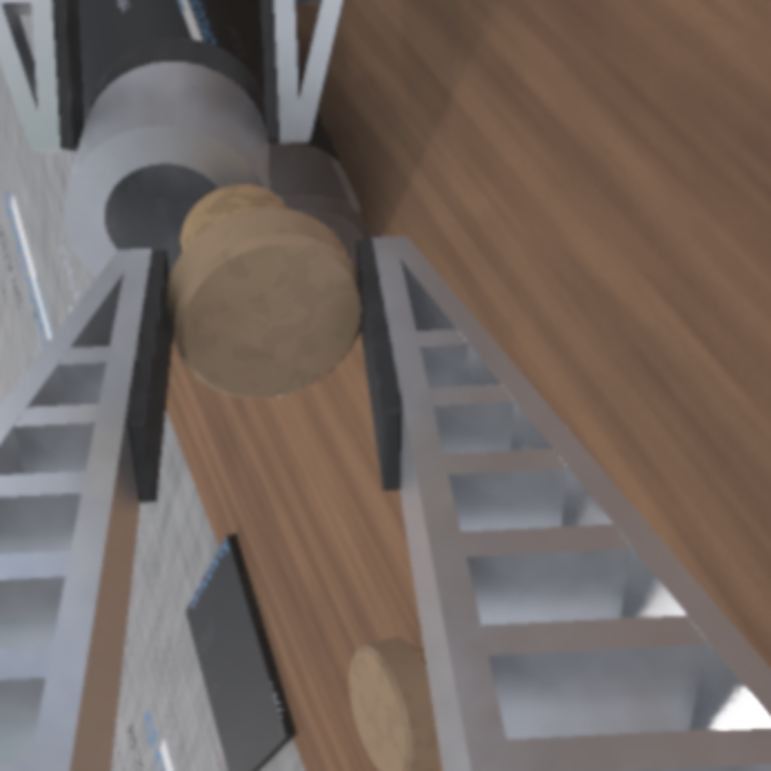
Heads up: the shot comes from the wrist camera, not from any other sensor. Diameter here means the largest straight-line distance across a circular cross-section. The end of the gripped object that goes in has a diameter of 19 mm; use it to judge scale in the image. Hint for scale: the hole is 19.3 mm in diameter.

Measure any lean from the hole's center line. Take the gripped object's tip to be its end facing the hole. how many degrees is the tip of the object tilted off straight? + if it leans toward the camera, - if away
-2°

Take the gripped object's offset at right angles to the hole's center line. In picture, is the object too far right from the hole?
Yes

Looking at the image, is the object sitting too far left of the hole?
No

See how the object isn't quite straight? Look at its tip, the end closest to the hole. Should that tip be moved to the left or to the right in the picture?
Right
